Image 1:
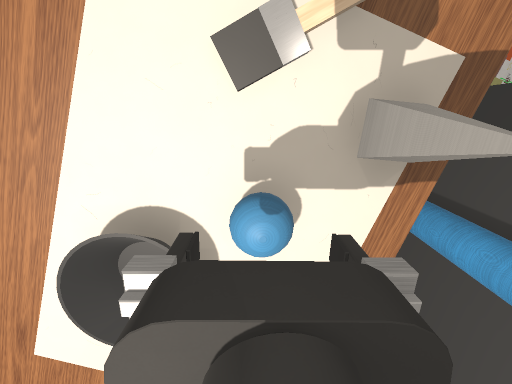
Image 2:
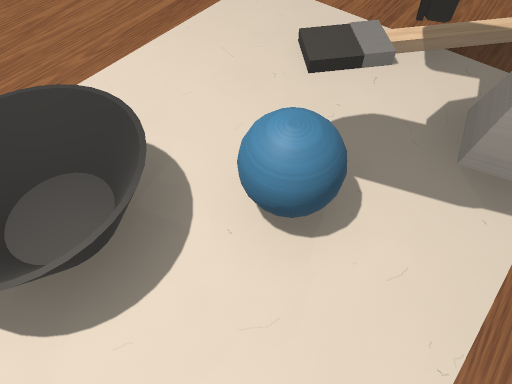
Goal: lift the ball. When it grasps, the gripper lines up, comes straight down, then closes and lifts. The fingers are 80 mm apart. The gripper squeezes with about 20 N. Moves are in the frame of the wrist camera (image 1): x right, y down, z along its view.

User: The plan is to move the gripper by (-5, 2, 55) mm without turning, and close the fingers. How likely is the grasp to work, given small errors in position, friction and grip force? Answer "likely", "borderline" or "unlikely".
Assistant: unlikely

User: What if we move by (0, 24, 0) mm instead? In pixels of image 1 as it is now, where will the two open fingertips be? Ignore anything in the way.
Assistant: (199, 284) and (330, 285)

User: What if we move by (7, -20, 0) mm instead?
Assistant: (211, 212) and (341, 214)

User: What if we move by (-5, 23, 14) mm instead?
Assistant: (197, 274) and (316, 275)
